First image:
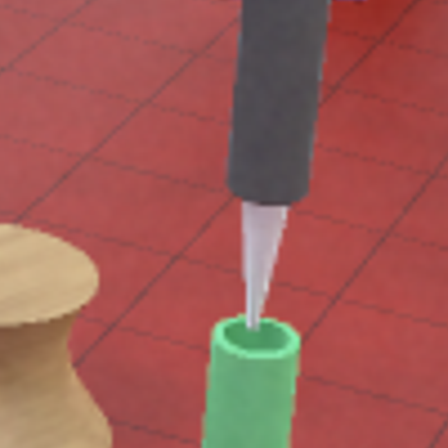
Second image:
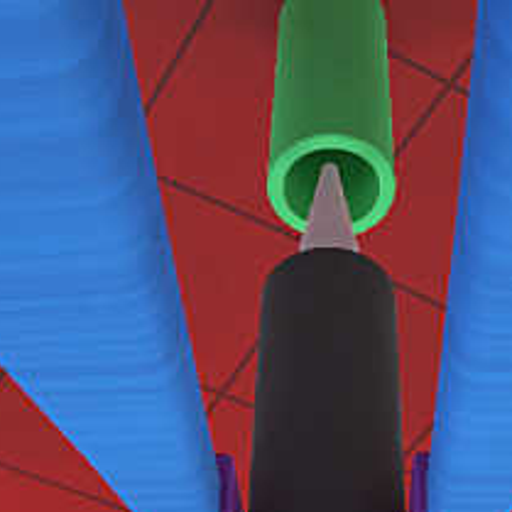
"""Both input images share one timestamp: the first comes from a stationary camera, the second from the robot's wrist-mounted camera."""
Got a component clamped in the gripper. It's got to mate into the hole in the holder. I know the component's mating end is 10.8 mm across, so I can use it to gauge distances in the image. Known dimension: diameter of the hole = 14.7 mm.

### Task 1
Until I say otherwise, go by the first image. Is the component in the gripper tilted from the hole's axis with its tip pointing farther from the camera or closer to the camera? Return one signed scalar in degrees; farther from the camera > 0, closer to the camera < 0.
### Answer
0
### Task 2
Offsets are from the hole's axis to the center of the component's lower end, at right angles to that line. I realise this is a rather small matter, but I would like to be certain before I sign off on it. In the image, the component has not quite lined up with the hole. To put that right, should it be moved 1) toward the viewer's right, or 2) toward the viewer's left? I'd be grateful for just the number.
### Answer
1
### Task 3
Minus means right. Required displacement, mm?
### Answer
-1.1 mm
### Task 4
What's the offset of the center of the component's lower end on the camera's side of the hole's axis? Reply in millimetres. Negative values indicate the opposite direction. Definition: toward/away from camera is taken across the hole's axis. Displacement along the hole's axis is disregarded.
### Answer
-3.5
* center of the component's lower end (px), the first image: x=252, y=327
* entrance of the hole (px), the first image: x=256, y=336
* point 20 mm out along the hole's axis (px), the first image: x=265, y=249
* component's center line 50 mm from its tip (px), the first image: x=275, y=102
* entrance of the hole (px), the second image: x=331, y=188
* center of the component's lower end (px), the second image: x=329, y=169
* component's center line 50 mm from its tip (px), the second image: x=327, y=390
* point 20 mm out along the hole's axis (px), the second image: x=330, y=266
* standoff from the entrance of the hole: 0.2 mm
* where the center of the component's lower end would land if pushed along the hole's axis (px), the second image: x=329, y=168
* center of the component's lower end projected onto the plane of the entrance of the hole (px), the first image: x=252, y=328
